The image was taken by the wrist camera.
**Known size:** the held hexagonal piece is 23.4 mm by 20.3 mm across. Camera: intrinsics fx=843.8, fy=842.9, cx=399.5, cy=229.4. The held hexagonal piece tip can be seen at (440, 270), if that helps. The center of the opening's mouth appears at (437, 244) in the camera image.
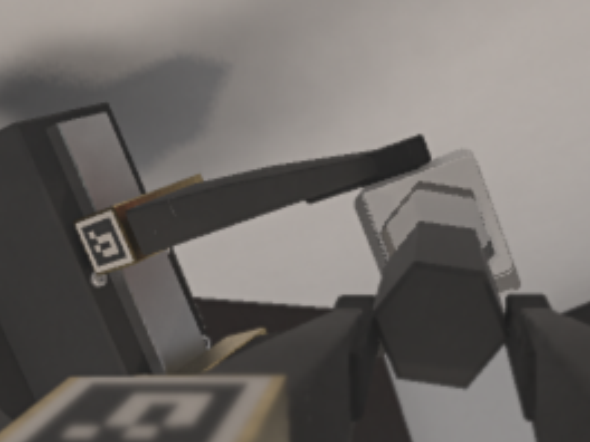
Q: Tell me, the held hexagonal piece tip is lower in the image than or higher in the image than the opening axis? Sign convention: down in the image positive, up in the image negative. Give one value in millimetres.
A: +2.5
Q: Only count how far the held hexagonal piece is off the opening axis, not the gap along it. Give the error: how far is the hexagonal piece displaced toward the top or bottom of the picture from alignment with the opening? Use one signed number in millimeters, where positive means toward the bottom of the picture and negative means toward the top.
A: +2.5 mm
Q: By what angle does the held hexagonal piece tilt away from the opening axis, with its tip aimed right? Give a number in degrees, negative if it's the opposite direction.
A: 0.0
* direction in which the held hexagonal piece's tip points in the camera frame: [0.05, -0.17, 0.98]
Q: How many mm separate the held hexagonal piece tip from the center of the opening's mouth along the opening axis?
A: Hard to tell from nearly end-on: probably 8 to 28 mm. A look from the side would help.
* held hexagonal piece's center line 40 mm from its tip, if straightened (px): (440, 322)
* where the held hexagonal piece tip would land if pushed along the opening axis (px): (440, 254)
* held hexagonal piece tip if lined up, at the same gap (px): (437, 258)
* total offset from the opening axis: 2.6 mm
